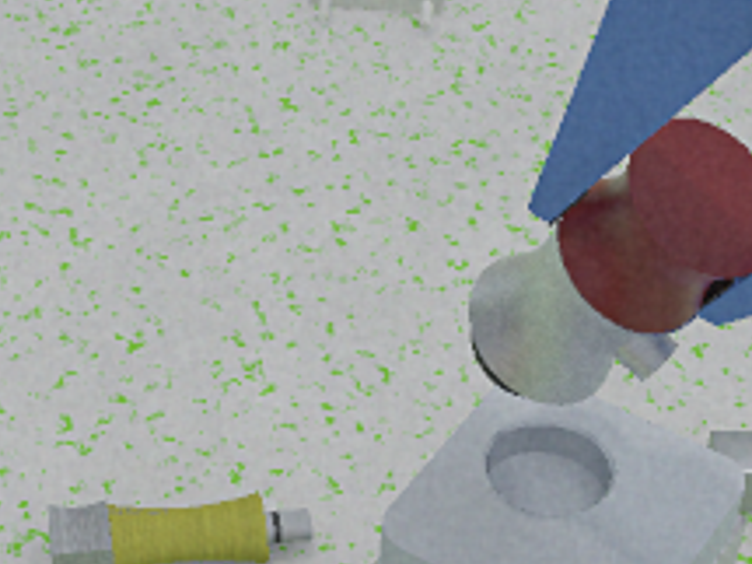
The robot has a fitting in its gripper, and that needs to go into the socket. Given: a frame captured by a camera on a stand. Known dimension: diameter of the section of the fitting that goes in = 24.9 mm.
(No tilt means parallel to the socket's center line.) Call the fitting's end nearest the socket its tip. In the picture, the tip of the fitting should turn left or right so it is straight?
right

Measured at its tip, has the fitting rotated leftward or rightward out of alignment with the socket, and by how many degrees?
Leftward, 25°

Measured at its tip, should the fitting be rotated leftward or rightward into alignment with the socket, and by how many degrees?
Rightward, 25°

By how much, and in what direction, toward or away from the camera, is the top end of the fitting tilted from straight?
16° toward the camera

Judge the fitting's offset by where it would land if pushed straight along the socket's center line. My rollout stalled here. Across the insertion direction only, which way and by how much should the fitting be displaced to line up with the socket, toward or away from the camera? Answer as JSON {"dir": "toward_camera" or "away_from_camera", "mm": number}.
{"dir": "toward_camera", "mm": 4.0}

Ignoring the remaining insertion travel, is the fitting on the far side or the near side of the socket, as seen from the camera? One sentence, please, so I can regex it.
It is on the far side.

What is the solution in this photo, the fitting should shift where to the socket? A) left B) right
B

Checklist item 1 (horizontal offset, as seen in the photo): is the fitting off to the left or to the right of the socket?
Left

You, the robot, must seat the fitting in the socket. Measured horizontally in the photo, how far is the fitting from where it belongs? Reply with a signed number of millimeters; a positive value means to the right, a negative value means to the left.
-10.8 mm
